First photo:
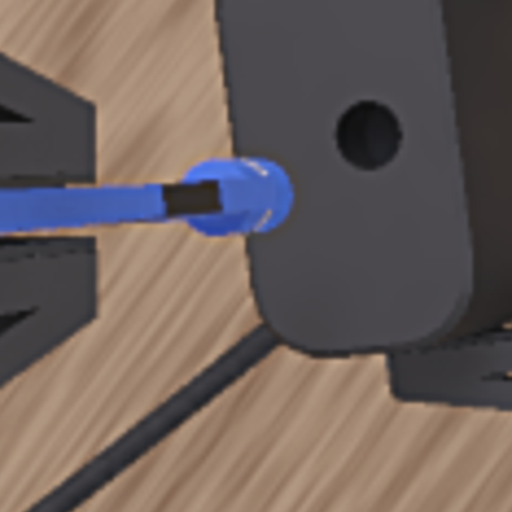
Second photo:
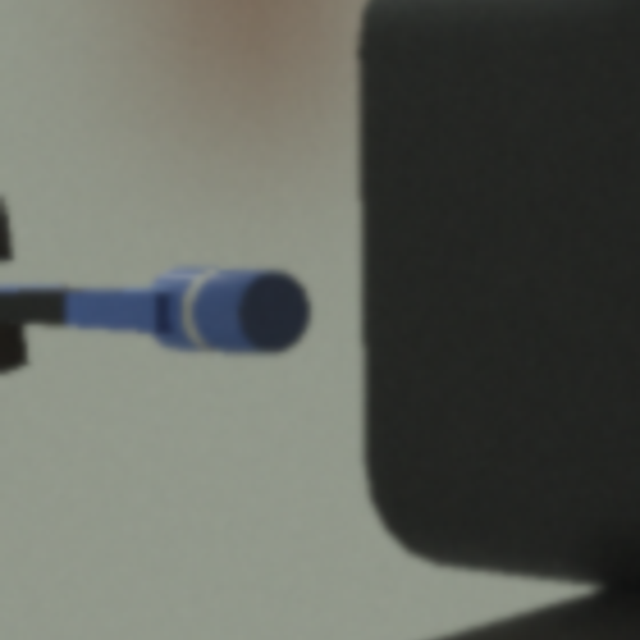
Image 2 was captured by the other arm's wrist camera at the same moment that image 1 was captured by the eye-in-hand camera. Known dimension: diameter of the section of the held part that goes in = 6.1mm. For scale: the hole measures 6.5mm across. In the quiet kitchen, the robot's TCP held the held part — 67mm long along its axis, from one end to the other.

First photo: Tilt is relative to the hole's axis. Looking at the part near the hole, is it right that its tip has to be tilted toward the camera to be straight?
Yes

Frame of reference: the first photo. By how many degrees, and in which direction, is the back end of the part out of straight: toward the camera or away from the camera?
4°, toward the camera

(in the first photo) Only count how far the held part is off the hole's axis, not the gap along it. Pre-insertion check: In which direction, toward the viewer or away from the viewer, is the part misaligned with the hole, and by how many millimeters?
Away from the viewer, 1.1 mm

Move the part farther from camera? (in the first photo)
No

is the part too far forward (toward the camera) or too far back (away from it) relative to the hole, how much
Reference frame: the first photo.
too far back, 1.1 mm

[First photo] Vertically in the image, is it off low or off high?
Low
